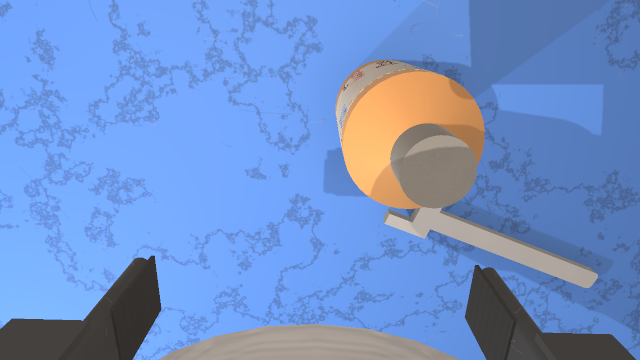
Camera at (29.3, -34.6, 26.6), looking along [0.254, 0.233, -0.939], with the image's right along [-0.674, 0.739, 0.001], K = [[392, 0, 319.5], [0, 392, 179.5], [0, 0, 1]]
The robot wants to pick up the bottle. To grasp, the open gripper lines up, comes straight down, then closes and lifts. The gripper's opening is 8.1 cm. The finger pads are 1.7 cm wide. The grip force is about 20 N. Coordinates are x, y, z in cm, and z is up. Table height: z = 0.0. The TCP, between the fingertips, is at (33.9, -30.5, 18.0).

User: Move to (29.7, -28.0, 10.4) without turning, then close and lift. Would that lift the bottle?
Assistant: Yes.
